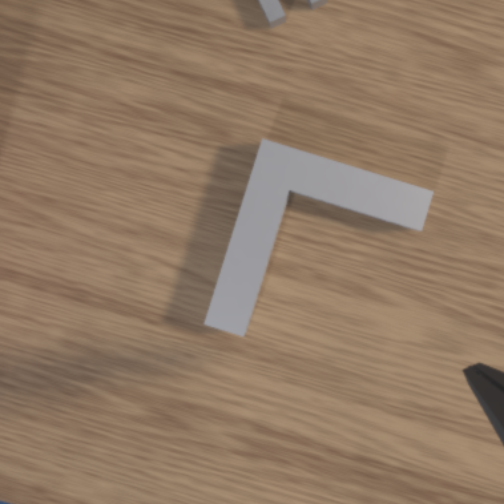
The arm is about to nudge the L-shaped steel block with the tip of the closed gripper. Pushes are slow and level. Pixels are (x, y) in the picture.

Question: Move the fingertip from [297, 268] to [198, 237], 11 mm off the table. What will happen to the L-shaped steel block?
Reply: It slides, and turns clockwise by about 35° (seen from above).
